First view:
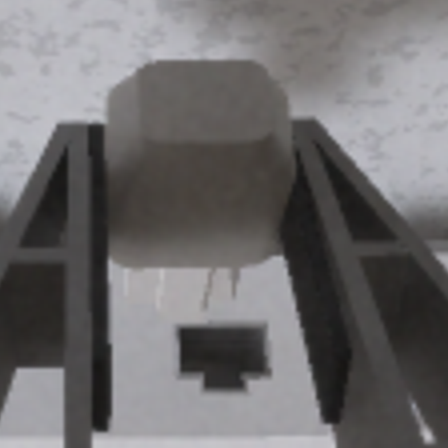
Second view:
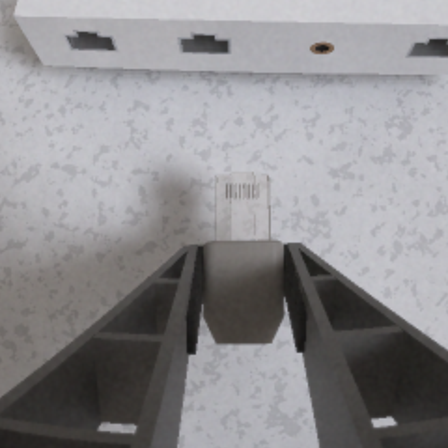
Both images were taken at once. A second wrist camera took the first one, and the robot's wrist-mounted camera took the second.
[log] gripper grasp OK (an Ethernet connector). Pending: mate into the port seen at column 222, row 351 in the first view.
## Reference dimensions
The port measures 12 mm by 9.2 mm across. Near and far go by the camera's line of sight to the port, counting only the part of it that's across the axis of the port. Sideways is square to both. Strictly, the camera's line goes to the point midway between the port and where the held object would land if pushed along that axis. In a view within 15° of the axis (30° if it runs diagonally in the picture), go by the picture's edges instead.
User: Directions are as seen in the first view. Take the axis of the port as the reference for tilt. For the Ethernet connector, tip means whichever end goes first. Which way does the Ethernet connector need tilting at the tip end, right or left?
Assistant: Left

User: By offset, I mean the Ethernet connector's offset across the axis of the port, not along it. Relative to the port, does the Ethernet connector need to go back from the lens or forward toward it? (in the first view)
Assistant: Back from the lens, 7 mm.

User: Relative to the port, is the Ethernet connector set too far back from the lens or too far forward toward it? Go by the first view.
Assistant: Too far forward toward the lens, 7 mm.

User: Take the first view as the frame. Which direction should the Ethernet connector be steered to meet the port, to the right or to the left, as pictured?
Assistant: It should be steered to the right.
